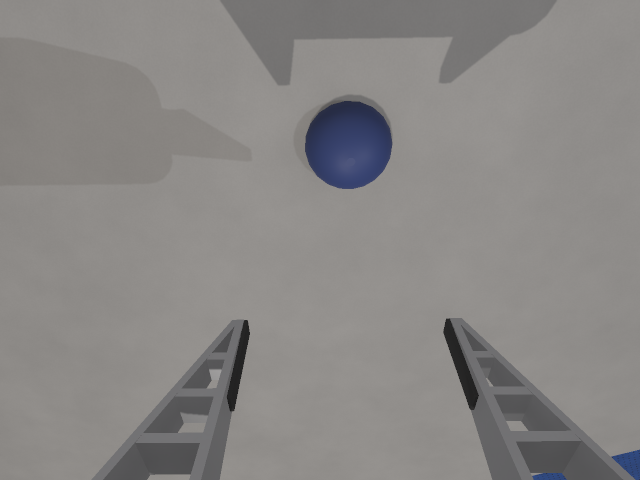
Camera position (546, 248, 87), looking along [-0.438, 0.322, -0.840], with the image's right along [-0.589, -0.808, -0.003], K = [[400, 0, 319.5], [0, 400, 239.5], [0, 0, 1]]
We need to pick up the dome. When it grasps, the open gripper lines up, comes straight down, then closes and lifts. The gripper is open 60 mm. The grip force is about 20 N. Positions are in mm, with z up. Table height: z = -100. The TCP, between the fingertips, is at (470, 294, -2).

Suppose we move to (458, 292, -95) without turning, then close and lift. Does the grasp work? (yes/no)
no
